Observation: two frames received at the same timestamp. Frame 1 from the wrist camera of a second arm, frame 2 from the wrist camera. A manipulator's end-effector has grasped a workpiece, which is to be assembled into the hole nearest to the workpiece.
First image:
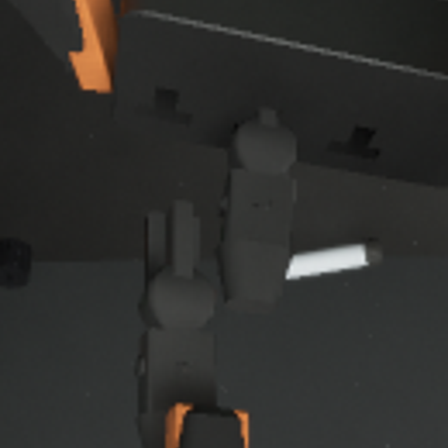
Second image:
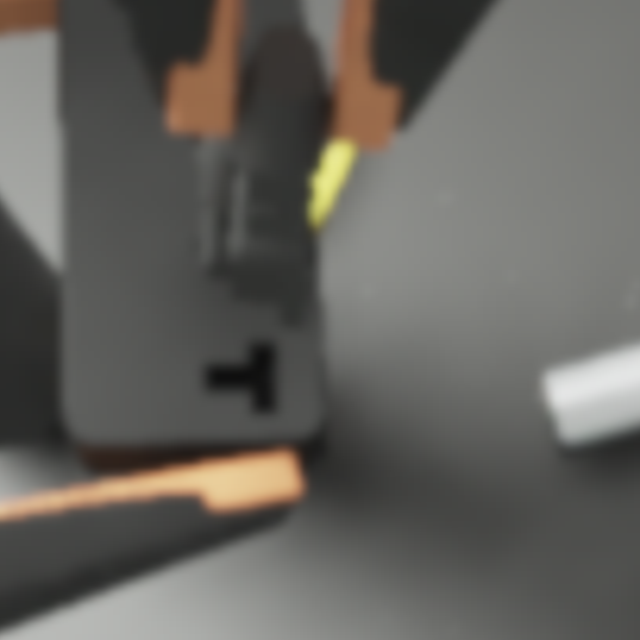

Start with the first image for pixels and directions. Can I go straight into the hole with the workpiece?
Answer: No. Swing the workpiece's back end 6 deg left, pivoting on its tip. Roll it 8 deg counterclockwise, as seen from its back end. Move the workpiece 4.2 mm left and 3.3 mm to the near side. Then slide it straight in.
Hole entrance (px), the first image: (164, 105)
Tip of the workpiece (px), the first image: (176, 211)
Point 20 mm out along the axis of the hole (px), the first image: (152, 204)
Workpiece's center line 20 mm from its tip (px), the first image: (177, 317)
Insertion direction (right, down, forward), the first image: [0.04, -0.95, 0.32]
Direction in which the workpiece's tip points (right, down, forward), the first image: [-0.06, -0.95, 0.29]
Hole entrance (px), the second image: (241, 377)
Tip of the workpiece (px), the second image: (268, 294)
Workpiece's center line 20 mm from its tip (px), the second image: (275, 209)
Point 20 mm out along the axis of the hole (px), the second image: (245, 323)
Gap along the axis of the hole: 18.9 mm
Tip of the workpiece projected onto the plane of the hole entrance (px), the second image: (263, 347)
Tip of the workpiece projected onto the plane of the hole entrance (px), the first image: (186, 119)
